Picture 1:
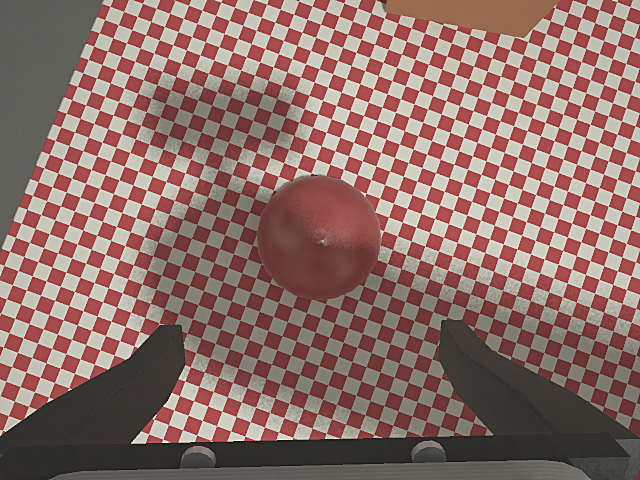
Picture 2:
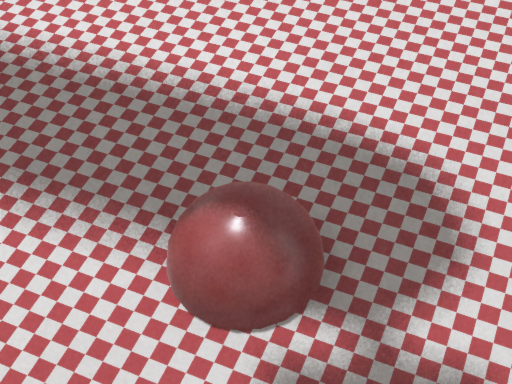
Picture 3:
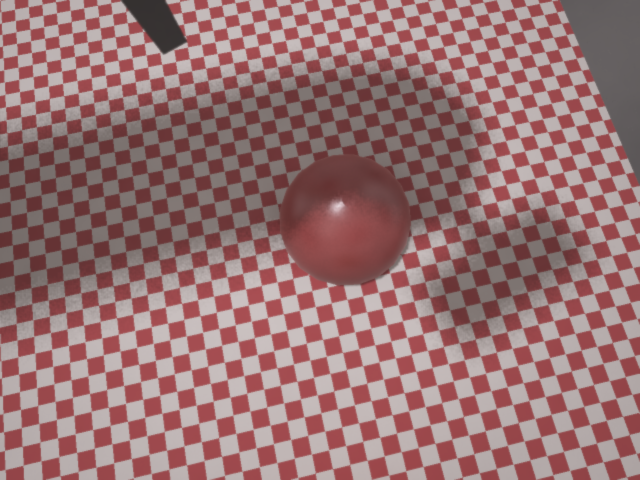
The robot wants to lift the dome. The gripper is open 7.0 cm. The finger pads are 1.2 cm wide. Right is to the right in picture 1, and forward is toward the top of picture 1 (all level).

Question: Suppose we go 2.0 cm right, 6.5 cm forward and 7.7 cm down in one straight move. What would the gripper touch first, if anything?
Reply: Nothing
